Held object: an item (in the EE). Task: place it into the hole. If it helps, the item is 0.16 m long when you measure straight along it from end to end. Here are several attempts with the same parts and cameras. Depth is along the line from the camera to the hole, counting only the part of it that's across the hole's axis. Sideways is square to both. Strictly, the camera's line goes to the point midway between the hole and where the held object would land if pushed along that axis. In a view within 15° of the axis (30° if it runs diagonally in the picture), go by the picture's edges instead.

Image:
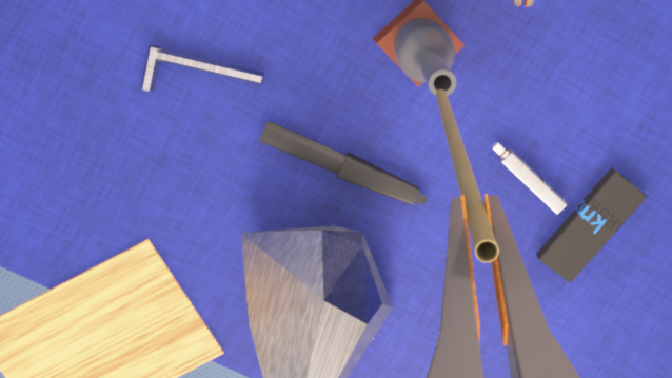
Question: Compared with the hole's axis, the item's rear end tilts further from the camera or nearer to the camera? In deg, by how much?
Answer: nearer, 12°
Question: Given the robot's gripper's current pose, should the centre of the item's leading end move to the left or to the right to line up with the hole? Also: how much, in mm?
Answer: right, 2.6 mm
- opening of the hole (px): (442, 83)
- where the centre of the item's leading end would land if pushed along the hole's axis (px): (434, 81)
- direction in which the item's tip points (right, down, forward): [-0.06, -0.15, 0.99]
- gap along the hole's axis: 17.1 mm

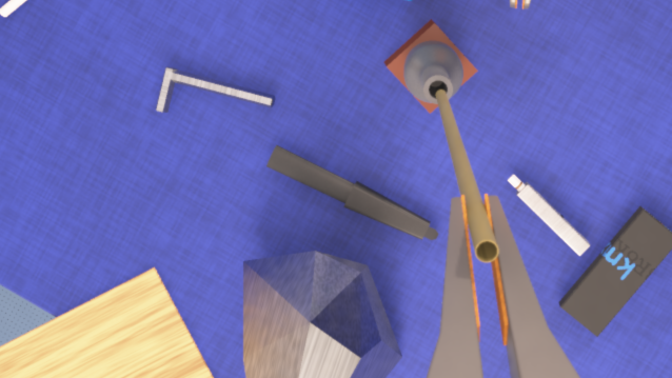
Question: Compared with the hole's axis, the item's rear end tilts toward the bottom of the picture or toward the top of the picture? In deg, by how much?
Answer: 0°
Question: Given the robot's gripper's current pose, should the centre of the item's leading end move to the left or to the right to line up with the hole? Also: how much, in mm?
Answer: left, 0.9 mm
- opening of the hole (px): (438, 89)
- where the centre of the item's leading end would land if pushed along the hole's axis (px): (440, 92)
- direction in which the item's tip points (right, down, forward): [-0.06, -0.15, 0.99]
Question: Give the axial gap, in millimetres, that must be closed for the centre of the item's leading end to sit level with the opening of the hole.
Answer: Hard to tell from nearly end-on: roughly 0 to 10 mm. A look from the side would settle it.

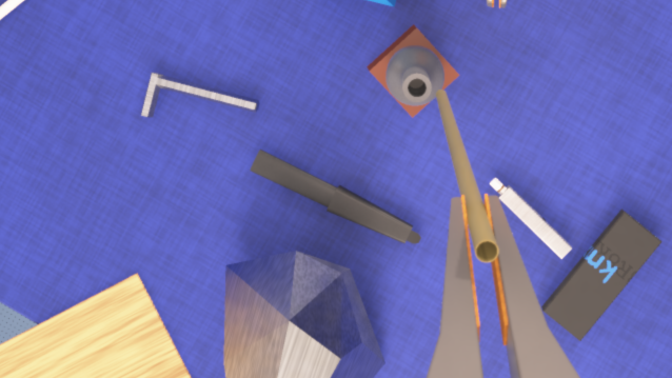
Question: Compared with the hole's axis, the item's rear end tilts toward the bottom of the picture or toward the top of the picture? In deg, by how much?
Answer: down, 3°
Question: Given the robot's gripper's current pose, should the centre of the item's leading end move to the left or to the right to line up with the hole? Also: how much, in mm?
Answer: left, 9.0 mm
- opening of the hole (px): (417, 87)
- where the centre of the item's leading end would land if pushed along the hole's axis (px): (439, 91)
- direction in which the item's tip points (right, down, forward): [-0.06, -0.15, 0.99]
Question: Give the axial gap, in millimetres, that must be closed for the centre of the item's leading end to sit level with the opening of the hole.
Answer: Hard to tell from nearly end-on: roughly 0 to 14 mm. A look from the side would settle it.

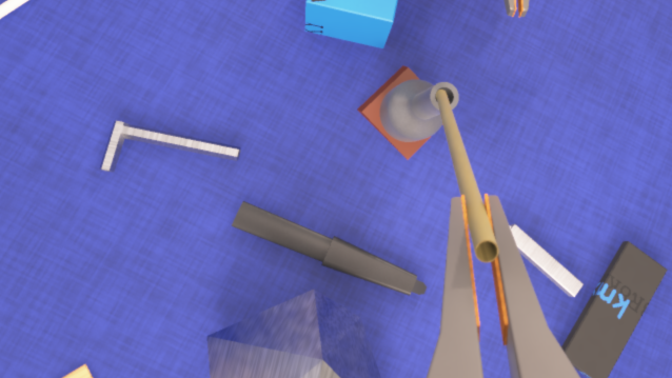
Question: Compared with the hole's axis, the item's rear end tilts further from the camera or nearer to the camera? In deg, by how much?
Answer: nearer, 19°
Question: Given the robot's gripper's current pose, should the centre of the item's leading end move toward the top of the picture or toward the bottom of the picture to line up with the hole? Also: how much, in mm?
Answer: down, 1.3 mm
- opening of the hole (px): (444, 96)
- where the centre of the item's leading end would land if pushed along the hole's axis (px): (440, 95)
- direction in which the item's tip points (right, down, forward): [-0.06, -0.15, 0.99]
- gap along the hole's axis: 0.9 mm

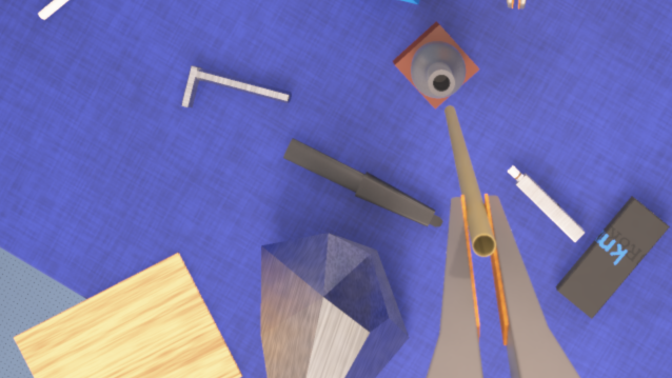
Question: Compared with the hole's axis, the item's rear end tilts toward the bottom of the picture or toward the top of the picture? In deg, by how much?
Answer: up, 1°
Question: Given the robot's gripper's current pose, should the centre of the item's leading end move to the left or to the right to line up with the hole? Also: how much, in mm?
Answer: left, 2.1 mm
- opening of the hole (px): (441, 83)
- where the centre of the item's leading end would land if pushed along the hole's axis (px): (446, 98)
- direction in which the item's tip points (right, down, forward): [-0.03, -0.10, 0.99]
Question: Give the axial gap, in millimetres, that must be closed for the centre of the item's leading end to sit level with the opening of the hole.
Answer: Hard to tell from nearly end-on: roughly 4 to 37 mm. A look from the side would settle it.

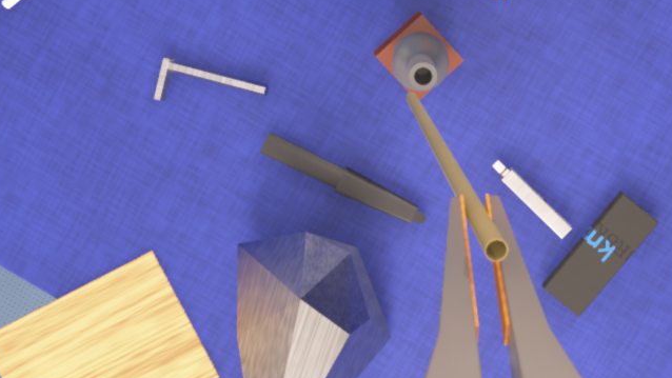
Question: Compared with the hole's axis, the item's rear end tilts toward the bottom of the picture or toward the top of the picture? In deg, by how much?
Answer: 0°
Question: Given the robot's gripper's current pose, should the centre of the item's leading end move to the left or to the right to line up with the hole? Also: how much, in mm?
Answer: right, 5.1 mm
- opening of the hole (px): (423, 76)
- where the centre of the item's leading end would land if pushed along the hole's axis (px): (410, 88)
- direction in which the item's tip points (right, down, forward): [-0.14, -0.14, 0.98]
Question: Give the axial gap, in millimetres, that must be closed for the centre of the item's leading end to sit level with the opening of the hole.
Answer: Hard to tell from nearly end-on: roughly 0 to 24 mm. A look from the side would settle it.
